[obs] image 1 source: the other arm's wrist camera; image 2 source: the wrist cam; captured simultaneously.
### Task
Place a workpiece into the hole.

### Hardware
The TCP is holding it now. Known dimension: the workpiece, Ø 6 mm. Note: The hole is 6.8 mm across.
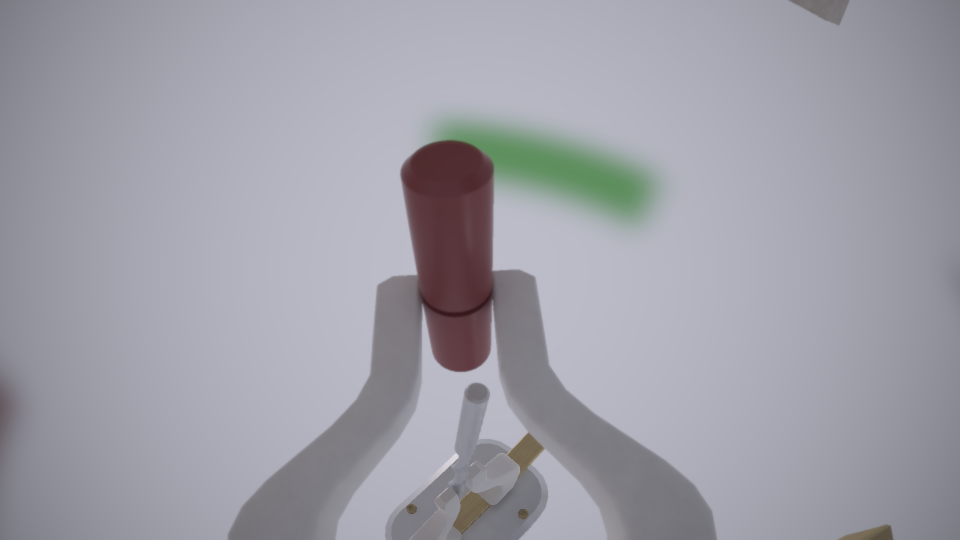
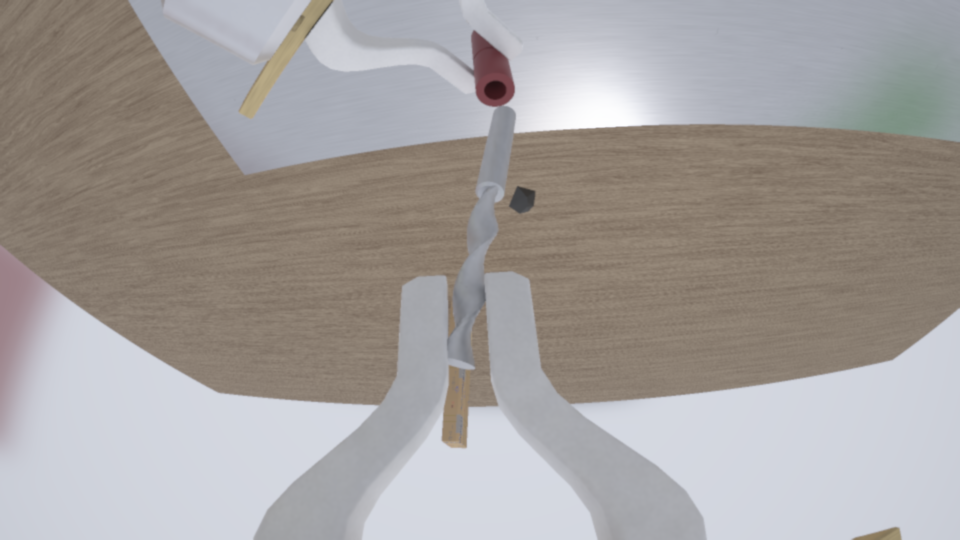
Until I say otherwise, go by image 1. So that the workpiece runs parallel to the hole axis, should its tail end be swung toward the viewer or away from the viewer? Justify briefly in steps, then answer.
Leading end at (477, 391)
50 mm back along its center line: (459, 472)
If it were straight, that would be at (479, 453)
The difference has a component of 18.3 px toward the viewer
At about 2.83 px/mm, that's 18.3 / 2.83 = 6.5 mm
Its tail end leans asin(6.5 / 50) = 7° that way, so its leading end points away from the viewer
Answer: away

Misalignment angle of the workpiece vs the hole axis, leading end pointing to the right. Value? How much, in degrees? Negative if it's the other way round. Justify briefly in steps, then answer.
Leading end at (477, 391)
50 mm back along its center line: (459, 472)
If it were straight, that would be at (479, 453)
The difference has a component of 21.5 px to the left
At about 3.04 px/mm, that's 21.5 / 3.04 = 7.1 mm
Its tail end leans asin(7.1 / 50) = 8° that way, so its leading end points to the right
Answer: 8

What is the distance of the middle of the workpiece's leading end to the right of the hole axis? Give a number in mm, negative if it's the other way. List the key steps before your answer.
Leading end at (477, 391), hole at (461, 345)
Gap along the axis ≈ 18.7 mm
Pushed straight in, it lands at (476, 351)
Its miss has a component of 14.3 px to the right
Scale that way ≈ 5.06 px/mm
Offset = 14.3 / 5.06 = 2.8 mm
Answer: 2.8

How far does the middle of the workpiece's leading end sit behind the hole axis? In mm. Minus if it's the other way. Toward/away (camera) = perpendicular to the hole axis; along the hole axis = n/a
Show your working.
Image 1: leading end at (477, 391), hole at (461, 345)
Image 2: leading end at (504, 114), hole at (495, 90)
Let g be the gap along the axis, d the offset away from image 1's camera, and s the offset to the right in image 1
s ≈ 2.8 mm
In image 1 it looks 11.1 mm out along the axis: 0.52 g - 0.85 d + 0.03 s = 11.1
In image 2 it looks 6.7 mm out along the axis: 0.49 g + 0.71 d - 0.5 s = 6.7
Solving: g = 18.7 mm, d = -1.5 mm
Answer: -1.5
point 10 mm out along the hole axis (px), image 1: (463, 369)
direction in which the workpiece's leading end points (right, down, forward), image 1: [0.12, -0.75, -0.65]
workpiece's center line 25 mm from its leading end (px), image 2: (493, 174)
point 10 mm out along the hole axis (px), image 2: (498, 107)
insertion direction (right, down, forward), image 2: [-0.05, -0.79, 0.61]
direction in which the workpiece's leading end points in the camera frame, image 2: [0.14, -0.79, 0.60]
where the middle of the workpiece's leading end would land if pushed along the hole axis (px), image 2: (498, 81)
